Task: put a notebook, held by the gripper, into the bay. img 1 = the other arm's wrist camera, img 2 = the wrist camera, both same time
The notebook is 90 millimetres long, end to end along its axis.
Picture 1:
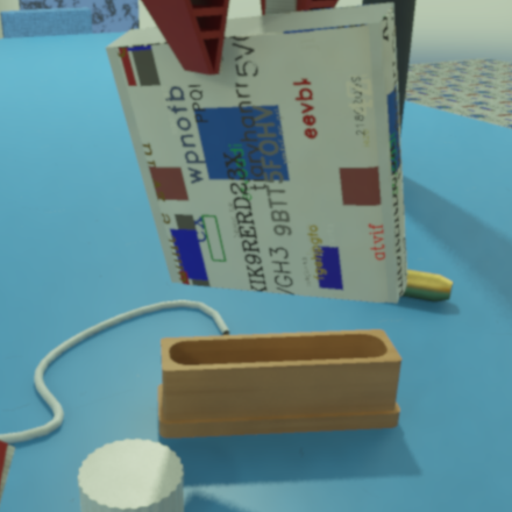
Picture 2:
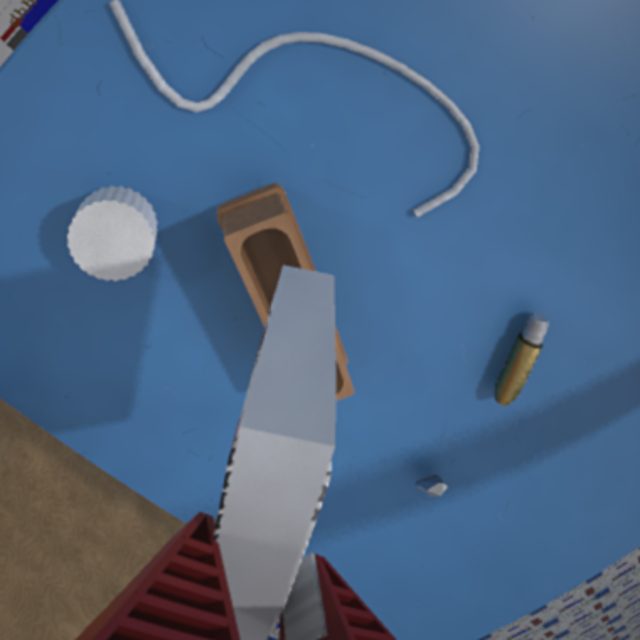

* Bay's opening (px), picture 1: (277, 348)
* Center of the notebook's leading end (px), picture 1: (284, 278)
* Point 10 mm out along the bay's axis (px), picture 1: (279, 326)
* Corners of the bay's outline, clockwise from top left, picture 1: (168, 341), (377, 332), (392, 357), (170, 366)
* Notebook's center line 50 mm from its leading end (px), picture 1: (262, 152)
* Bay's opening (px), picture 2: (297, 323)
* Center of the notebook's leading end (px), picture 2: (284, 385)
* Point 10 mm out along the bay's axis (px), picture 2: (301, 337)
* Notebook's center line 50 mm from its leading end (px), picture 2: (268, 475)
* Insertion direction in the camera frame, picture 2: [0.00, -0.56, 0.83]
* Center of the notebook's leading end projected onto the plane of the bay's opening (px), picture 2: (273, 330)
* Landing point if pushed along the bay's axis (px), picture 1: (280, 362)
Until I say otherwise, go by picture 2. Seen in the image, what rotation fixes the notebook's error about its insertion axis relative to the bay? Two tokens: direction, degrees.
anticlockwise 30
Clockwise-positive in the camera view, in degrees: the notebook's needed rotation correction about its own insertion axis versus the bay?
-30°
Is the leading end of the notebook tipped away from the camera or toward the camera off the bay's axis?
Away
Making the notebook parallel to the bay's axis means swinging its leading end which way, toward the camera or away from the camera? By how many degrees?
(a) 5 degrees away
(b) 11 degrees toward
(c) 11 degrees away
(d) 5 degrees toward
b
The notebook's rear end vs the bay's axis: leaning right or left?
Left
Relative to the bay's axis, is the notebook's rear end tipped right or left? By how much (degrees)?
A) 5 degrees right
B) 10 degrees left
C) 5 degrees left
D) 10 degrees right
B
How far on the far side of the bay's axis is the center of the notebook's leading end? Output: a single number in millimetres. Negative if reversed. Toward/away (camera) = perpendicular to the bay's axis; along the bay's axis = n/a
+0.4
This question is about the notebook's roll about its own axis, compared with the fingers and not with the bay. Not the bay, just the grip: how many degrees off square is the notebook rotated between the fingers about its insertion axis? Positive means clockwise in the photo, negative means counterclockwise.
-27°
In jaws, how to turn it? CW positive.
+27°
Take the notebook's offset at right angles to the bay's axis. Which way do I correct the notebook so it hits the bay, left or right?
right
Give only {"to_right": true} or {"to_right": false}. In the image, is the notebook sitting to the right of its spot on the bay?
{"to_right": false}
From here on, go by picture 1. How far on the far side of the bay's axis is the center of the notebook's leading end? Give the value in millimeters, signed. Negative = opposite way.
-10.1
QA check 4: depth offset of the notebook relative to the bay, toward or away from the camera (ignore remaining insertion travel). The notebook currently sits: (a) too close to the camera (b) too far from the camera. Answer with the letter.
a
